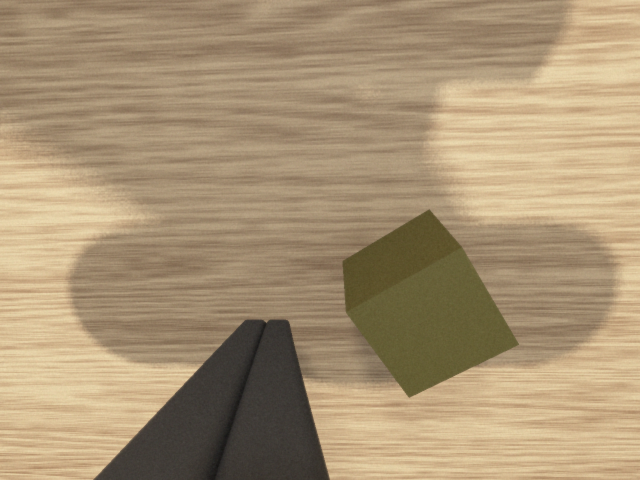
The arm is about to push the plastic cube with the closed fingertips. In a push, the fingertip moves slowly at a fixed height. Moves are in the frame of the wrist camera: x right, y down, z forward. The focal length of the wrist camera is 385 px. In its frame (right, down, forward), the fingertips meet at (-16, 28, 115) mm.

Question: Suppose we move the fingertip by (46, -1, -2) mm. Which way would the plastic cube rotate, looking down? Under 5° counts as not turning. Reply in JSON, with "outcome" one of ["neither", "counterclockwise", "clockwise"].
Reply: {"outcome": "counterclockwise"}

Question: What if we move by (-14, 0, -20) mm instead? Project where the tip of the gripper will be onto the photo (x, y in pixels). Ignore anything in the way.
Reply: (199, 353)

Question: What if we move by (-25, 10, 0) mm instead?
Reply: (184, 365)

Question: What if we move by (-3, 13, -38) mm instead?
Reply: (228, 444)

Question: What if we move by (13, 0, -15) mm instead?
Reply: (310, 347)

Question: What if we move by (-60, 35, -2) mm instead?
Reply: (62, 454)
